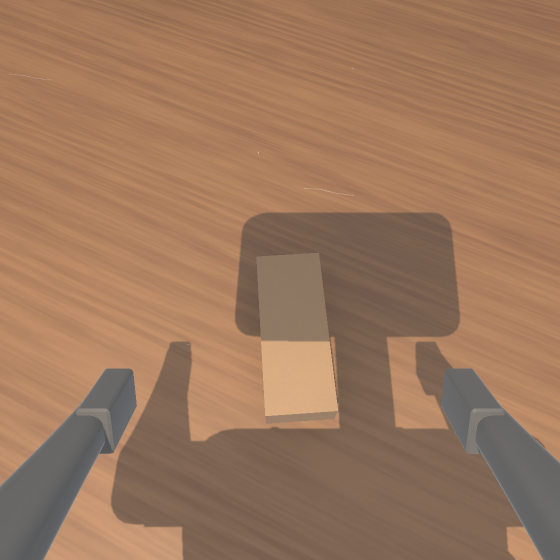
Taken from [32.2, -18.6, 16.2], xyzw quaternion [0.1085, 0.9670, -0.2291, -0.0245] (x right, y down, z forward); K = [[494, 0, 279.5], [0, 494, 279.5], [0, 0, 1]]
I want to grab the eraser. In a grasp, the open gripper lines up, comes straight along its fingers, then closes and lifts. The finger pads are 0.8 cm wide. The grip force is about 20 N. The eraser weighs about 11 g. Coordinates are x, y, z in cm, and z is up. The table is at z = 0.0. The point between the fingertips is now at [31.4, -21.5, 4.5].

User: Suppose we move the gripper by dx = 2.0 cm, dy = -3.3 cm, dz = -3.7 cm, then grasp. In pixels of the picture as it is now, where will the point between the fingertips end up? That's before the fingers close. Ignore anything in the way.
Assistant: [206, 332]

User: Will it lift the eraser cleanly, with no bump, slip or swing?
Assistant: No.

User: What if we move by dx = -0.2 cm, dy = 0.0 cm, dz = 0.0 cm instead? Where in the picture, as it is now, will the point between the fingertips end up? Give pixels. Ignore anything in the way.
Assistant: [295, 386]

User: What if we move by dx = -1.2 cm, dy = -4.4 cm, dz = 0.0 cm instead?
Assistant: [295, 225]

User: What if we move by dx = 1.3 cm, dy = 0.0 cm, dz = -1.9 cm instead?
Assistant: [240, 416]

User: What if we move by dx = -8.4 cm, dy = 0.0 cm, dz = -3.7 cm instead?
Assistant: [541, 359]

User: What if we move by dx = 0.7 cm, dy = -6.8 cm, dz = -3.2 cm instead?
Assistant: [223, 230]
